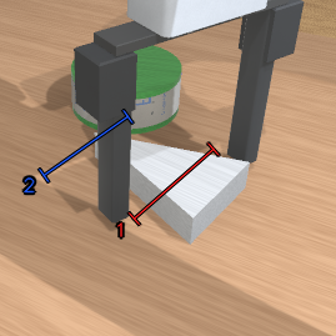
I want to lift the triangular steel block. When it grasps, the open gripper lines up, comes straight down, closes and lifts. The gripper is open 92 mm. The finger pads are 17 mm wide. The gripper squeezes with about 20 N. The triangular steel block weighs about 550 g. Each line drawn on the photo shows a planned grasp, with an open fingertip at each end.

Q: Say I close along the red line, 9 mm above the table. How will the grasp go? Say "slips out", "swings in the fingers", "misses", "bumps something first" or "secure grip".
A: secure grip
